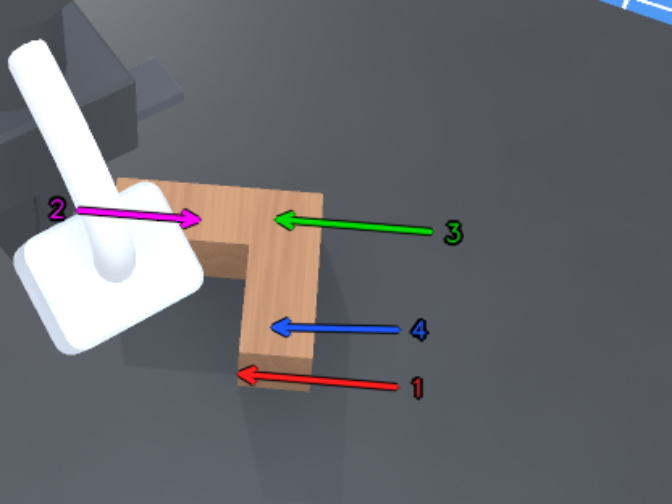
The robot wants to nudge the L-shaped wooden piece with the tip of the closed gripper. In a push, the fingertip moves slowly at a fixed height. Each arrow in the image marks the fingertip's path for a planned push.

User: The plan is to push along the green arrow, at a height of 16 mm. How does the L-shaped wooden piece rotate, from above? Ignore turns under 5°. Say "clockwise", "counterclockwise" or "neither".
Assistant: counterclockwise
